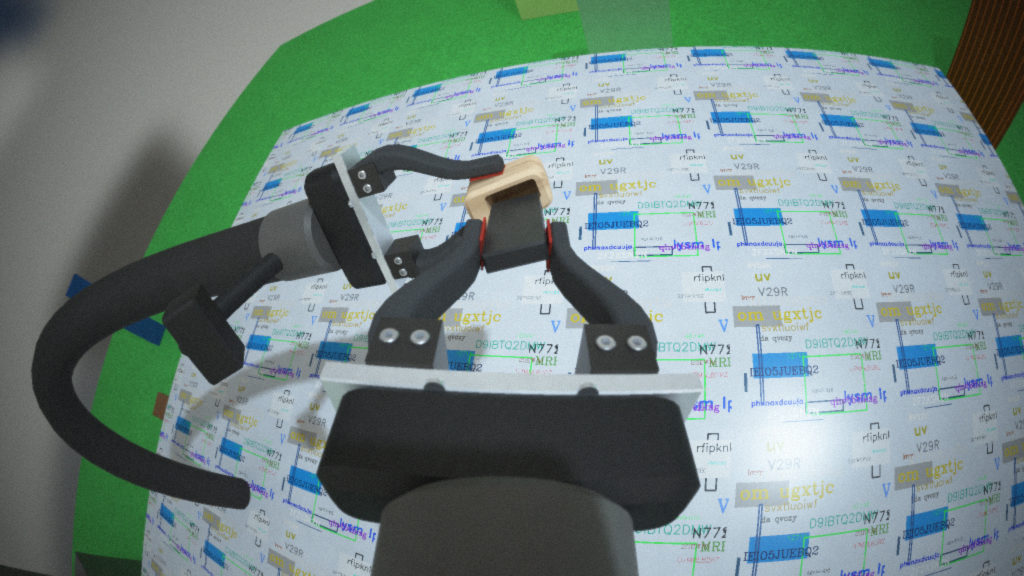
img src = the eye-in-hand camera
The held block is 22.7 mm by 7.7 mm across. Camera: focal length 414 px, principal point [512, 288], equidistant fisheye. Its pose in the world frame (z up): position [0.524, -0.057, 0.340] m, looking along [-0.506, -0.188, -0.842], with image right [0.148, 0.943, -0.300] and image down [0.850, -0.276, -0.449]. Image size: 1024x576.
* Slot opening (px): [512, 197]
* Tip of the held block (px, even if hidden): [516, 204]
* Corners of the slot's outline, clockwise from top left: [483, 197], [533, 177], [542, 197], [492, 216]
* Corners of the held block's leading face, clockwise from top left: [492, 204], [537, 193], [540, 205], [496, 216]
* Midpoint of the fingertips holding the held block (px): [516, 232]
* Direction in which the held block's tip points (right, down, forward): [0.02, -0.49, 0.87]
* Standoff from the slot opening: 4 mm
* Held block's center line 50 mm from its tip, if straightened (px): [518, 256]
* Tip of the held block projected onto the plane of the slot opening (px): [516, 202]
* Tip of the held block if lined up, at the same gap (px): [512, 199]

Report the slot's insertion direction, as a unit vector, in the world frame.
[-0.89, -0.01, -0.46]

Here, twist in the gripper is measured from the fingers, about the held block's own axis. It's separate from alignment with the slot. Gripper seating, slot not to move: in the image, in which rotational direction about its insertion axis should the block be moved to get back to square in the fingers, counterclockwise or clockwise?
Clockwise

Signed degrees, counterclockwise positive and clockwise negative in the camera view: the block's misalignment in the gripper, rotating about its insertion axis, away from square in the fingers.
17°

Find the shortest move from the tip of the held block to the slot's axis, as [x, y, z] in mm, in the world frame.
[-1.4, -0.9, 2.8]

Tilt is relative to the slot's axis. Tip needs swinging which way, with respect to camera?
Toward the camera.

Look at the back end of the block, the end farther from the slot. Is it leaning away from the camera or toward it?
Toward it

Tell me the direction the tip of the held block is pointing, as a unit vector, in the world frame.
[-0.86, -0.01, -0.52]

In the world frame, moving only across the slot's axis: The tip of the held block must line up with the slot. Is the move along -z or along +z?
+z

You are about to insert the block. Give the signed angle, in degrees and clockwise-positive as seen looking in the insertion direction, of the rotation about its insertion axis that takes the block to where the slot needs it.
-7°

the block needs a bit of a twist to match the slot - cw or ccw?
ccw

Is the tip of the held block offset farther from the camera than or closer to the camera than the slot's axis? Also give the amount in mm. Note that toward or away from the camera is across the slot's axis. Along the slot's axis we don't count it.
Farther, 3 mm

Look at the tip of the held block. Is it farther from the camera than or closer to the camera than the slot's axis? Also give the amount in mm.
Farther, 3 mm

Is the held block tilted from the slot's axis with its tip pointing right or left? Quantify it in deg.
Right, 1°
